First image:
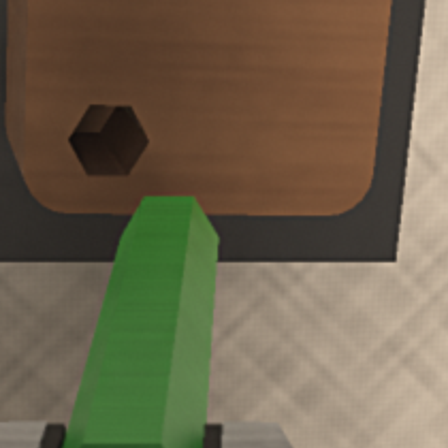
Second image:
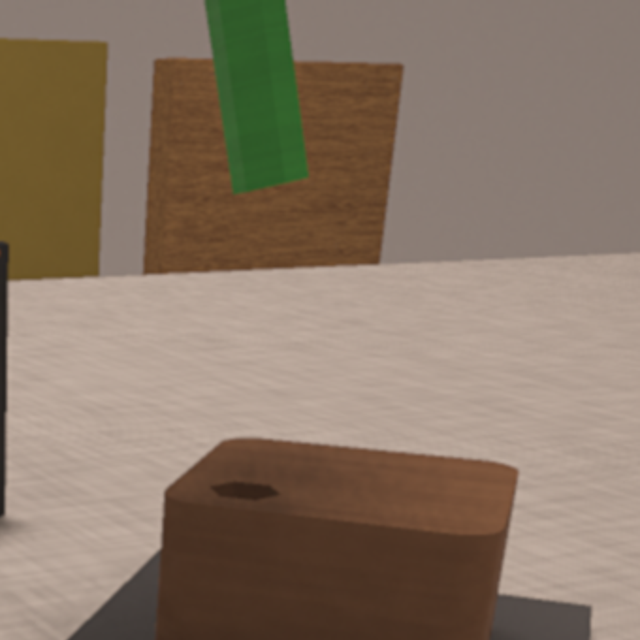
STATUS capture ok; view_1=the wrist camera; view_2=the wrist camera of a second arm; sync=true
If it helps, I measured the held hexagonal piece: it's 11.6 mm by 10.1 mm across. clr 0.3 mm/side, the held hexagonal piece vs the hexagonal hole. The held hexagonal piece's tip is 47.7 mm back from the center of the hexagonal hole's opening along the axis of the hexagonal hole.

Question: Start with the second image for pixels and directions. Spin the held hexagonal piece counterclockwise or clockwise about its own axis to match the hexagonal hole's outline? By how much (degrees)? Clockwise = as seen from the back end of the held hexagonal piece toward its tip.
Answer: clockwise, 4.4°
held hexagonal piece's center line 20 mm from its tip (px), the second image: (250, 44)
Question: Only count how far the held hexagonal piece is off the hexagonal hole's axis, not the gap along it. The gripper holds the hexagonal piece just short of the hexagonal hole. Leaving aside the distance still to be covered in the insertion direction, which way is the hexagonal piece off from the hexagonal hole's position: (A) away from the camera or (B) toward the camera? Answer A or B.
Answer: B
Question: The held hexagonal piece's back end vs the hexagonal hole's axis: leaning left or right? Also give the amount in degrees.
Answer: left, 13.6°
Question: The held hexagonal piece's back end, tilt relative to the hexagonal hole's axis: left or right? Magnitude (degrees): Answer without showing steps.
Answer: left, 13.6°
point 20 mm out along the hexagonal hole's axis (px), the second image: (255, 369)
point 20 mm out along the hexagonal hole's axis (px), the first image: (131, 173)
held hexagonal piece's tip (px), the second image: (270, 186)
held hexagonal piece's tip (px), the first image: (169, 237)
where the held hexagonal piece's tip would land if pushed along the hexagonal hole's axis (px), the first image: (108, 145)
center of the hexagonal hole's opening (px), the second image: (244, 490)
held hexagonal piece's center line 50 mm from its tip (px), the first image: (141, 401)
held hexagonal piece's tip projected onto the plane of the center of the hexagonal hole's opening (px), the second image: (243, 491)
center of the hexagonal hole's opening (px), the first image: (109, 140)
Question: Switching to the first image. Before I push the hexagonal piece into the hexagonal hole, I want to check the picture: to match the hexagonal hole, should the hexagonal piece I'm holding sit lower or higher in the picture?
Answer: higher
